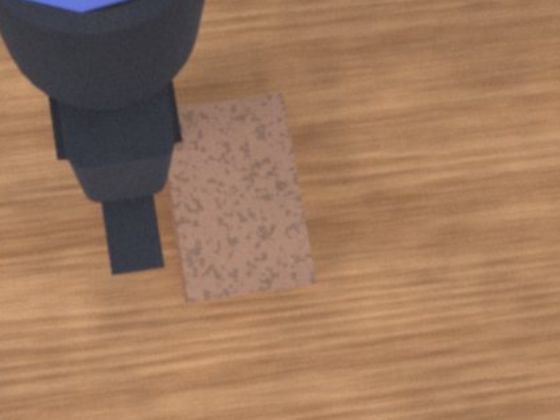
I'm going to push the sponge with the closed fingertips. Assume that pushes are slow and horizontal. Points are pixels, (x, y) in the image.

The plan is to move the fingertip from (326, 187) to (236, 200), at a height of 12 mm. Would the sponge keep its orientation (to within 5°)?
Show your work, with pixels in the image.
In the image, it goes mostly left.
The center of mass is at (232, 200).
The push's line passes through the center of mass.
Pushing left, through the center of mass, slides it with almost no turn.
Answer: Yes
